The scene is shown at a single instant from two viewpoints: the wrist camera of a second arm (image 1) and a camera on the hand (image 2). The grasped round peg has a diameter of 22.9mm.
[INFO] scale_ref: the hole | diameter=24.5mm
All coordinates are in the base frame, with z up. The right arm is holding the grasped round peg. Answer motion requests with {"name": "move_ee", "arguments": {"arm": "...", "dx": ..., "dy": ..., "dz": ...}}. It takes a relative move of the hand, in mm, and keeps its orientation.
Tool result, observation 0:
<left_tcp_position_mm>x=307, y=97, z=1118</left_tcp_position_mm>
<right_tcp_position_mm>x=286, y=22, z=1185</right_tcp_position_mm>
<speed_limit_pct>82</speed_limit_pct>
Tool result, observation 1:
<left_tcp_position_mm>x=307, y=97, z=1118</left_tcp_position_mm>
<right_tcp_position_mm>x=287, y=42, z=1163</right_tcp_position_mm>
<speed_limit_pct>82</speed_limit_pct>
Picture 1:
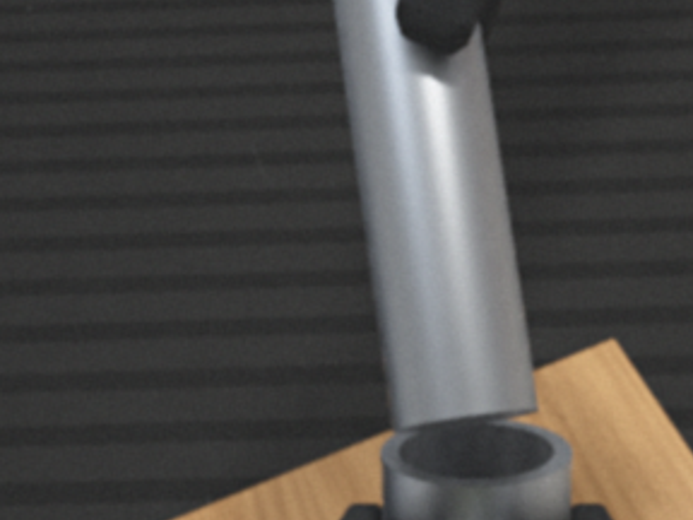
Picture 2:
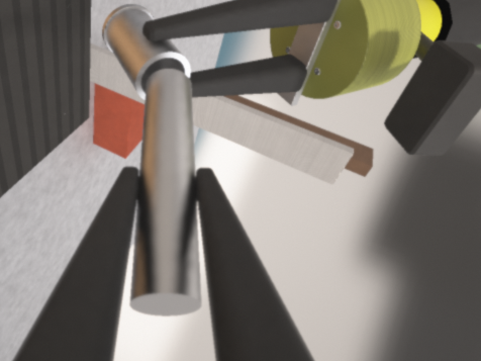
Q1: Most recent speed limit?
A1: 82%

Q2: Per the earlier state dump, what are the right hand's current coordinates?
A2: x=287, y=42, z=1163
